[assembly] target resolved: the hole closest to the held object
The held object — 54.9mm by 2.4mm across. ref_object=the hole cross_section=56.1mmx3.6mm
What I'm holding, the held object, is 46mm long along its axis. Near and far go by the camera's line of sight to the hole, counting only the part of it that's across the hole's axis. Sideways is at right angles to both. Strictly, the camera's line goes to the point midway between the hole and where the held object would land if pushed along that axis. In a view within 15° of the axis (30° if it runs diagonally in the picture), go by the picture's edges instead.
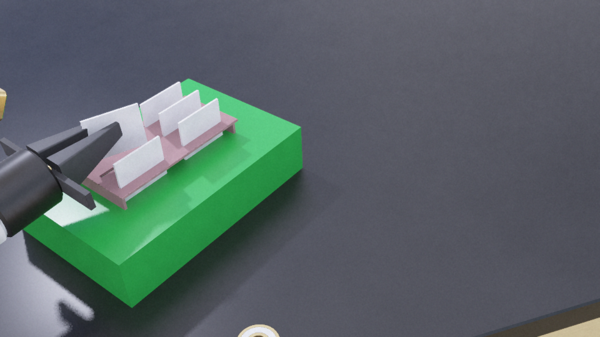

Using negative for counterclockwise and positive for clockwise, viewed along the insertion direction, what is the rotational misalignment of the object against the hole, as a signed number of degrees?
+22°
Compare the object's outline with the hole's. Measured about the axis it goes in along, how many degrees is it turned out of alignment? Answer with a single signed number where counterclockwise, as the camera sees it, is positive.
-22 degrees
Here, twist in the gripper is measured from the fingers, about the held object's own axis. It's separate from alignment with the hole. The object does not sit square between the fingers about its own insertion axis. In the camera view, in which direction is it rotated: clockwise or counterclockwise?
Clockwise
